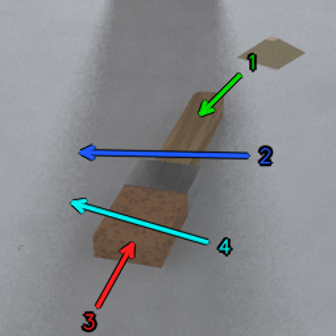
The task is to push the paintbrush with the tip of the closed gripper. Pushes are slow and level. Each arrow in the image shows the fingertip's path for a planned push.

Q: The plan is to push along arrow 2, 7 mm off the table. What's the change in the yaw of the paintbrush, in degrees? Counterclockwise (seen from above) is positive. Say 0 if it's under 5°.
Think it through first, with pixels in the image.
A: The push goes from (247, 155) to (82, 152).
In the image, it goes mostly left.
The center of mass is at (169, 175).
The push's line passes above the center of mass.
Pushing left, above the center of mass, turns it counterclockwise.
Answer: 50
